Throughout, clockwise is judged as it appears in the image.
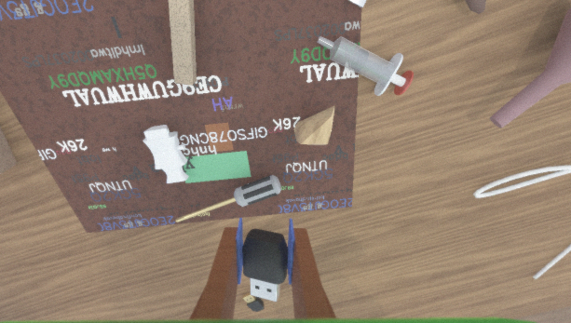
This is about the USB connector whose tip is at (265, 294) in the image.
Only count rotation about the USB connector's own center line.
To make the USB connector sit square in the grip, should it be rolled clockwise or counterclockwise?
Counterclockwise
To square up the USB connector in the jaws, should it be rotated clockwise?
No
